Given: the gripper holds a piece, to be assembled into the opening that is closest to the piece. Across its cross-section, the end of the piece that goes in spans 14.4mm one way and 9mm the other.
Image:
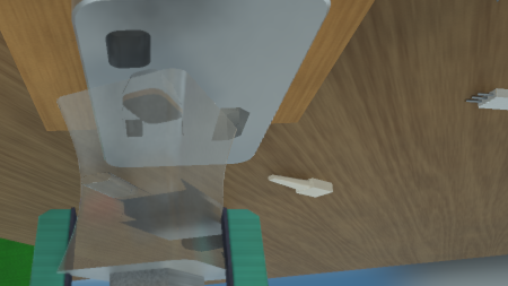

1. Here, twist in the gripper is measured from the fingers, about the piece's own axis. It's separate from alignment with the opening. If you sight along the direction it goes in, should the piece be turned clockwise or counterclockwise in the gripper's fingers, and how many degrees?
Clockwise, 26 degrees
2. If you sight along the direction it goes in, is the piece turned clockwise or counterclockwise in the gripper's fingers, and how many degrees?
Counterclockwise, 26 degrees
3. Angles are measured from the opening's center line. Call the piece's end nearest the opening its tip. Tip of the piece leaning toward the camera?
Yes
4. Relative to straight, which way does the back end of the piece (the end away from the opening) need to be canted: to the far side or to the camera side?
Camera side
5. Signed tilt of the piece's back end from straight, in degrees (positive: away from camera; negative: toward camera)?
+2°
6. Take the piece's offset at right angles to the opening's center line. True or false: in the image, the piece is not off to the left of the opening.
True
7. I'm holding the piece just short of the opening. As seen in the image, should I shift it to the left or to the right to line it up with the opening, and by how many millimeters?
To the left, 4.8 mm
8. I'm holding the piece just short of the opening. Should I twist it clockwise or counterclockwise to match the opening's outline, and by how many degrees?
Clockwise, 26 degrees.
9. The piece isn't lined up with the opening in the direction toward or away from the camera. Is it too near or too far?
Too near
